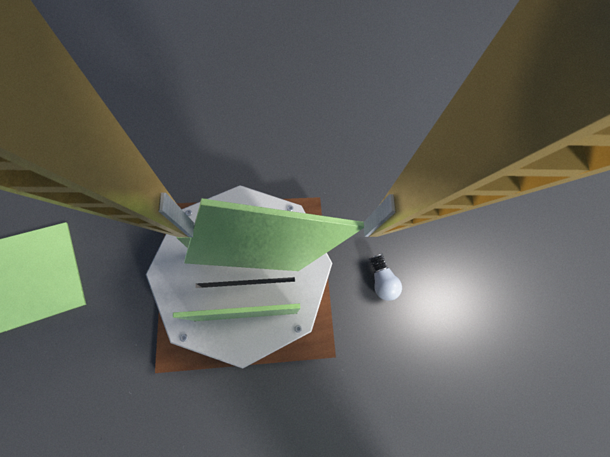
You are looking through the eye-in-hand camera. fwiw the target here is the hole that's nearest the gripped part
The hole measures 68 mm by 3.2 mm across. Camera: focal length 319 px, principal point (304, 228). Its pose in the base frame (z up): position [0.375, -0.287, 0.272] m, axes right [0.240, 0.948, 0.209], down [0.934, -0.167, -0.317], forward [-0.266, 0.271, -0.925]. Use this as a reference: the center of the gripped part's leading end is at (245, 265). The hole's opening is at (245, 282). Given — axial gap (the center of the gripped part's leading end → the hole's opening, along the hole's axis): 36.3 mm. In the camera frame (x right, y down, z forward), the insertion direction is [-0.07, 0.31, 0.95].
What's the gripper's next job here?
Swing the gripped part's rear end 19° to the left and 5° toward the bottom of the picture, pivoting on its leading end. Roll it 3° anticlockwise, as seen from its rear end. Shift the gripped part 3 mm to the left and 4 mm toward the bottom of the picture. Then push it straight in.
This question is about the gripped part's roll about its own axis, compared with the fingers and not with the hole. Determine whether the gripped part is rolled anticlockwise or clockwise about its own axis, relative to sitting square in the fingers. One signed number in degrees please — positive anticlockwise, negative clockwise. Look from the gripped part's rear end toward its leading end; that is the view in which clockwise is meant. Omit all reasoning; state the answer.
1
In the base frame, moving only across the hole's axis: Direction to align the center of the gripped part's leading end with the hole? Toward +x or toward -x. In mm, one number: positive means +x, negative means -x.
4
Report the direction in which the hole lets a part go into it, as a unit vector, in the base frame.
[0.02, 0.14, -0.99]
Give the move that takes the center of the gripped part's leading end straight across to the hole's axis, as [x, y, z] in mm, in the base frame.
[3.5, -4.2, -0.5]
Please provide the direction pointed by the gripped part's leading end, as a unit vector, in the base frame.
[0.02, -0.21, -0.98]
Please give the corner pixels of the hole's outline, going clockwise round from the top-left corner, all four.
(195, 283), (294, 277), (295, 281), (195, 288)
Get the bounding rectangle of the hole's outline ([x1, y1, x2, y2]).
[195, 277, 295, 288]
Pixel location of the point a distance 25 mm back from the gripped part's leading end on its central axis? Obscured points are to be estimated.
(256, 252)
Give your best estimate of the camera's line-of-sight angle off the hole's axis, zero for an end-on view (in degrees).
11
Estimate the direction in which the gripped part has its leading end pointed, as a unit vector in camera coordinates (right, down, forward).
[-0.40, 0.37, 0.84]
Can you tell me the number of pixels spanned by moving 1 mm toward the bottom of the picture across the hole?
1.5
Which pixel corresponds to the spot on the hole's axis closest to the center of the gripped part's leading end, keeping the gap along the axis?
(239, 273)
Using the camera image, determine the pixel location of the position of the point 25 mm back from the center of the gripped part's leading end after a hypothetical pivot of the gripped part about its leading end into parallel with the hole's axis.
(240, 255)
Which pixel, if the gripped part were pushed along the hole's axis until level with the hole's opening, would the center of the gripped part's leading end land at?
(250, 276)
